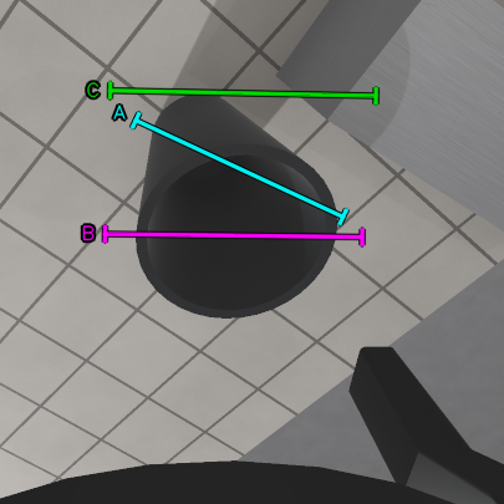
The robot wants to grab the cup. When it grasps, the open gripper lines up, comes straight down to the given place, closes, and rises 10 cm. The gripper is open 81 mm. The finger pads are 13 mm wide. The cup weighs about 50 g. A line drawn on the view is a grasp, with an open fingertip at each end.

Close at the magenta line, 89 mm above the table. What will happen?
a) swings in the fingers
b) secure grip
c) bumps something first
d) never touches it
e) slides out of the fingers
b
